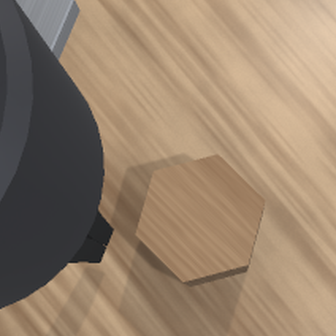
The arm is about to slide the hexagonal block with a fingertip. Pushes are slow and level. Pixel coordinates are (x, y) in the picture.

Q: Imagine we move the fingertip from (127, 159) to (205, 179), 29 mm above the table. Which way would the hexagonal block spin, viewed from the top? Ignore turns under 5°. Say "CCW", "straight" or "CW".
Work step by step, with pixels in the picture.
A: In the picture, it goes mostly right.
The center of mass is at (203, 224). Projected to the push's height, it's at (201, 220).
The push's line passes above the center of mass.
Pushing right, above the center of mass, turns it clockwise.
Answer: CW
